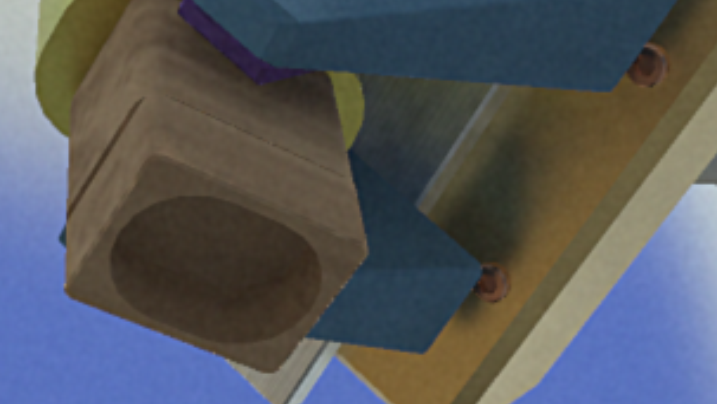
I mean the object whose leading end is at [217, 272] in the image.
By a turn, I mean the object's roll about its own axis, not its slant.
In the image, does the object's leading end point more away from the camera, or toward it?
toward

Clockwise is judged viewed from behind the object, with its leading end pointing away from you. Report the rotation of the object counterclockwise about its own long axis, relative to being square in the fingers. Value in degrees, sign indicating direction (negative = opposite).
4
